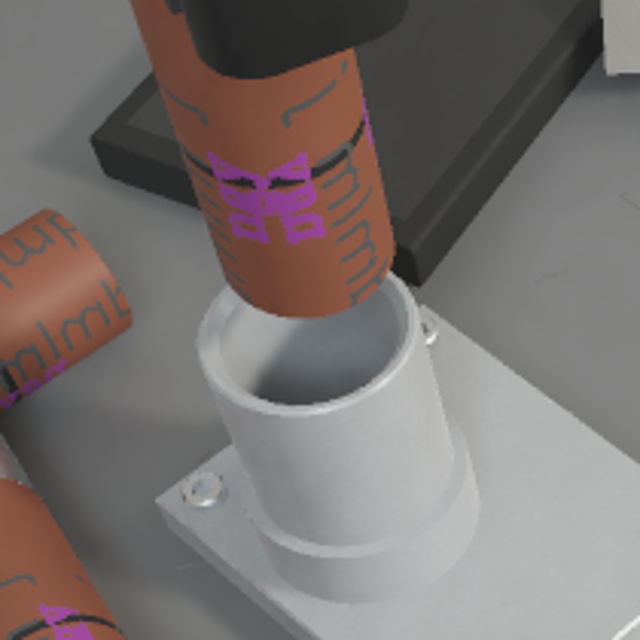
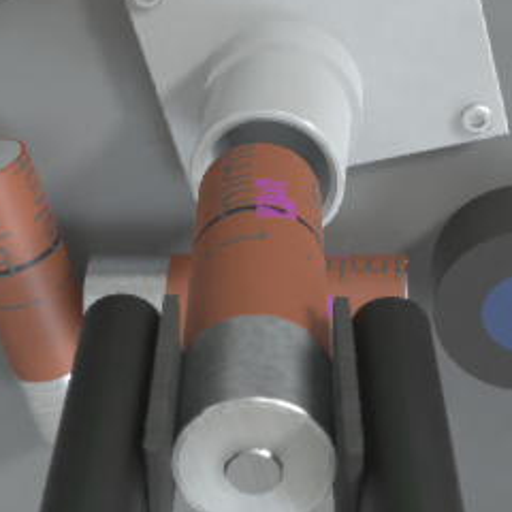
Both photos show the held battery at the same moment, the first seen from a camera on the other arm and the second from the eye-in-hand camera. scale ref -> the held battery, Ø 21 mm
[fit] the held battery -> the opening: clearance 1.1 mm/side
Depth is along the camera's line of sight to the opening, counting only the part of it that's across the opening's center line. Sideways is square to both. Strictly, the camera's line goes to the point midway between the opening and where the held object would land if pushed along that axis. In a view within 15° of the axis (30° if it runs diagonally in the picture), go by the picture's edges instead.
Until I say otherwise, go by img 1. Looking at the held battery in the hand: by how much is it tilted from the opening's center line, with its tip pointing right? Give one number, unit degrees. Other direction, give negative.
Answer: -1
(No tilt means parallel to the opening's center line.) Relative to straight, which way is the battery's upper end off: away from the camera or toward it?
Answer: Its upper end is off toward the camera.
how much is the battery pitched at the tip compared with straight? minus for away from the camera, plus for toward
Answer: -5°
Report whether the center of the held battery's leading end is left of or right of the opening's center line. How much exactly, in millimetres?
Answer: right, 3.0 mm
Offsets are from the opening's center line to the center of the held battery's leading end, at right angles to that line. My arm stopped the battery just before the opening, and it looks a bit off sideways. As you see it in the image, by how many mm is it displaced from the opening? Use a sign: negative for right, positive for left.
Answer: -3.0 mm
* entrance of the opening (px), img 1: (307, 329)
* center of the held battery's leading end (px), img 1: (308, 252)
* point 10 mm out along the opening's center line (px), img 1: (287, 270)
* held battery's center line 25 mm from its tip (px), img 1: (263, 92)
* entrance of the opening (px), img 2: (266, 181)
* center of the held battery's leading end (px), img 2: (259, 196)
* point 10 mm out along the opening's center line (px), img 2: (260, 208)
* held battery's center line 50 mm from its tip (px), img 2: (255, 371)
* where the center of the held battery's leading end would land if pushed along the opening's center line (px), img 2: (265, 166)
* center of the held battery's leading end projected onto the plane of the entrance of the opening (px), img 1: (329, 319)
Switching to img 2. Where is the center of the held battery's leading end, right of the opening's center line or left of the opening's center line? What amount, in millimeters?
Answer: left, 0.6 mm
